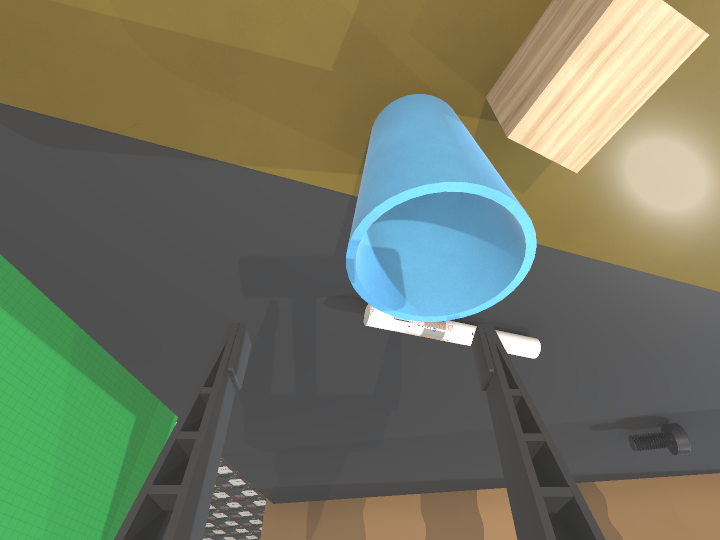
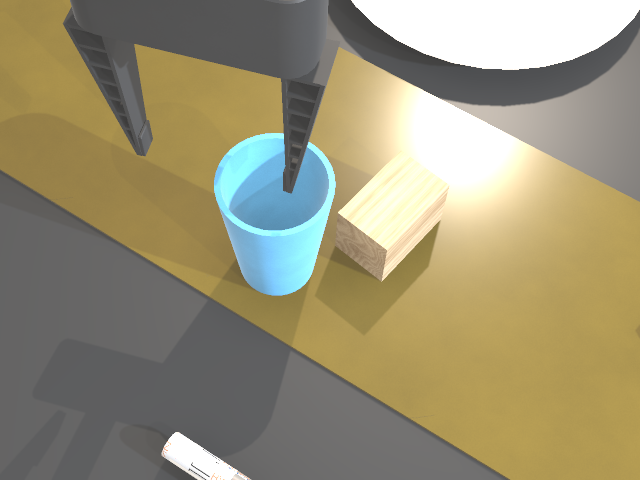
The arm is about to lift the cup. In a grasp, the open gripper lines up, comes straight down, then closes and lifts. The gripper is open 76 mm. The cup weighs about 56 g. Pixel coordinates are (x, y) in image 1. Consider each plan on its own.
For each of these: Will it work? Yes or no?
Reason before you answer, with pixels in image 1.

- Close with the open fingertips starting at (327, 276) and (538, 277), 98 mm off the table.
Way in: clear.
Between the pads: nothing. They close 3 mm short of it.
Answer: No

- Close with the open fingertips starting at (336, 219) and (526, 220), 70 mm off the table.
Way in: clear.
The fingers overlap it by 25 mm from their tips.
Width at the pads: 64 mm
Once gripped, the pads press on it about 5° from head-on.
Weight: about 56 g
Center of mass: (424, 187), 1 mm horizontally from the middle of where it's gripped
The pads can hold that.
Answer: Yes

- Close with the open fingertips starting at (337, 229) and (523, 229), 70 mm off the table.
Way in: clear.
The fingers overlap it by 25 mm from their tips.
Width at the pads: 64 mm
Once gripped, the pads press on it about 5° from head-on.
Weight: about 56 g
Center of mass: (424, 187), 5 mm horizontally from the middle of where it's gripped
The pads can hold that.
Answer: Yes

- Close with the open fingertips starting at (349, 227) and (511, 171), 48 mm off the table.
Way in: clear.
The fingers overlap it by 47 mm from their tips.
Width at the pads: 62 mm
Once gripped, the pads press on it head-on.
Weight: about 56 g
Center of mass: (424, 187), 6 mm horizontally from the middle of where it's gripped
The pads can hold that.
Answer: Yes

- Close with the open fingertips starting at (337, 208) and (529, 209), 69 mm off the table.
Way in: clear.
The fingers overlap it by 26 mm from their tips.
Width at the pads: 64 mm
Once gripped, the pads press on it about 5° from head-on.
Weight: about 56 g
Center of mass: (424, 187), 5 mm horizontally from the middle of where it's gripped
The pads can hold that.
Answer: Yes

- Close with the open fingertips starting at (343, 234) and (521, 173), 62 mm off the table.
Way in: clear.
The fingers overlap it by 33 mm from their tips.
Width at the pads: 63 mm
Once gripped, the pads press on it about 5° from head-on.
Weight: about 56 g
Center of mass: (424, 187), 2 mm horizontally from the middle of where it's gripped
The pads can hold that.
Answer: Yes
